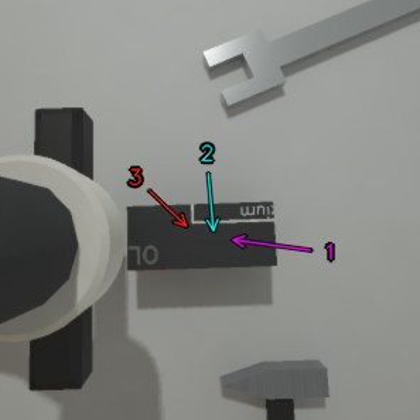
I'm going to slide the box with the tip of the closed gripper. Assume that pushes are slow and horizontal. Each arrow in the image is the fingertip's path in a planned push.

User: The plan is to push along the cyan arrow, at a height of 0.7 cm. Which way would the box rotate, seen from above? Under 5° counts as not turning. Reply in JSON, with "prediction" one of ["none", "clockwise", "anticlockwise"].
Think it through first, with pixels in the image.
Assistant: The push goes from [208, 173] to [213, 230].
In the image, it goes mostly down.
The center of mass is at [199, 235].
The push's line passes right of the center of mass.
Pushing down, right of the center of mass, turns it clockwise.
Answer: {"prediction": "clockwise"}
